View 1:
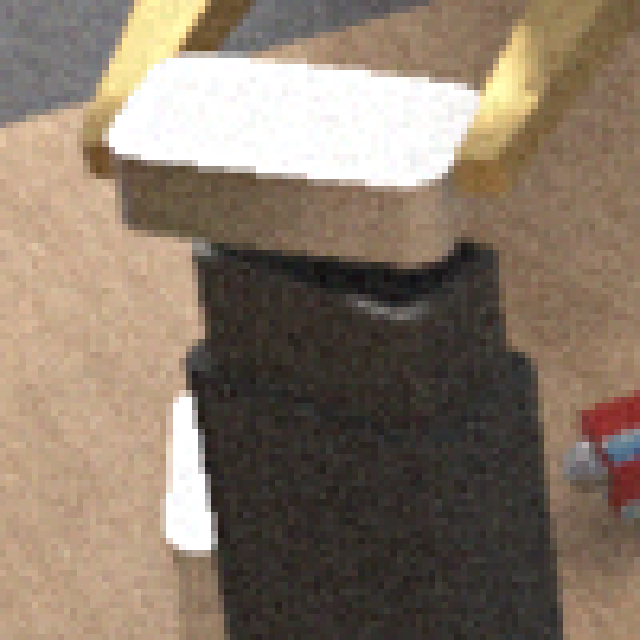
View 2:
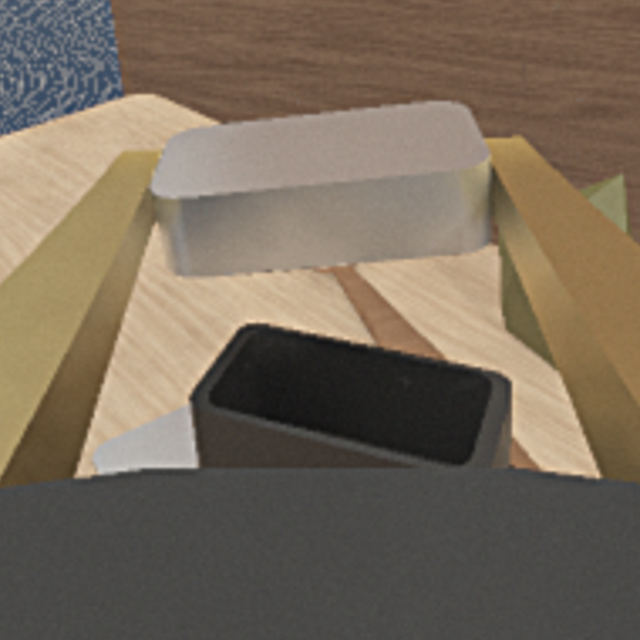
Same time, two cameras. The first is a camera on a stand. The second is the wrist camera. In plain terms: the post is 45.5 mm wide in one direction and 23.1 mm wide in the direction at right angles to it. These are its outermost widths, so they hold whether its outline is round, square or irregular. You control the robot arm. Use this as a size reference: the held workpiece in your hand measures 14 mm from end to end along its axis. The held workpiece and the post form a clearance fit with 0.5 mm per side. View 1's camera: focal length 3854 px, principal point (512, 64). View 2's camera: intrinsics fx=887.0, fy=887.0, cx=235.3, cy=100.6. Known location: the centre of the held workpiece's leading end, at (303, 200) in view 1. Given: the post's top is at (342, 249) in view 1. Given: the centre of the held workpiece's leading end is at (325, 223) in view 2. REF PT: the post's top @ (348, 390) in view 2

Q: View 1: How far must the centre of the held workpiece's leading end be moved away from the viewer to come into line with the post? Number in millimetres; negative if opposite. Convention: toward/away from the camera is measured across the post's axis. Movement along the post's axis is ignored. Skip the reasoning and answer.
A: 17.1
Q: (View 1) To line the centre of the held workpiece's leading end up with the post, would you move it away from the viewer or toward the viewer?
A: away
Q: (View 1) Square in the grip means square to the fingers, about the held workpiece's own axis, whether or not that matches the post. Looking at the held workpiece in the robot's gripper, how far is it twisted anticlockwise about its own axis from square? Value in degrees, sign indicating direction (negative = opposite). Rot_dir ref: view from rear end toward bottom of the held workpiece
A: 0
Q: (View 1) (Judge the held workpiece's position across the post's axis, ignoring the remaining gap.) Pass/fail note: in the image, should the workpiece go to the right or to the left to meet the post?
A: To the right
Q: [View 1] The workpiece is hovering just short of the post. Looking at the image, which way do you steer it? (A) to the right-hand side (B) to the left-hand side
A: A
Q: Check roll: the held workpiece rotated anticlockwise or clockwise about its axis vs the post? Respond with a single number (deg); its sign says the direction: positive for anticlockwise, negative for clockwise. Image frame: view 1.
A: 21
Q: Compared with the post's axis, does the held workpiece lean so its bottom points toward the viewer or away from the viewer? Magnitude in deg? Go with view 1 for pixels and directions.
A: 3 degrees away
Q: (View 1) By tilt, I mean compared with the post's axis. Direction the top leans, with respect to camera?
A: Toward the camera.
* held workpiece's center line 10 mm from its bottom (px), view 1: (298, 141)
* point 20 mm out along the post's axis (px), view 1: (327, 134)
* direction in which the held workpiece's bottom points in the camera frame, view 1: [0.04, 0.87, 0.50]
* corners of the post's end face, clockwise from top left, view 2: (244, 319), (516, 375), (487, 484), (180, 405)
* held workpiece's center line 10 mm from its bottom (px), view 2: (318, 167)
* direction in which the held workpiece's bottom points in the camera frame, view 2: [0.14, 0.93, 0.33]
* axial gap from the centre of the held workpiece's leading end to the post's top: 19.0 mm
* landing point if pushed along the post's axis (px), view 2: (331, 321)
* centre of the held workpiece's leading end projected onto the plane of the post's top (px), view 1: (318, 311)
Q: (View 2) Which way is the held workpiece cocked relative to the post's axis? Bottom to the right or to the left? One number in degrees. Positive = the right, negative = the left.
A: 3
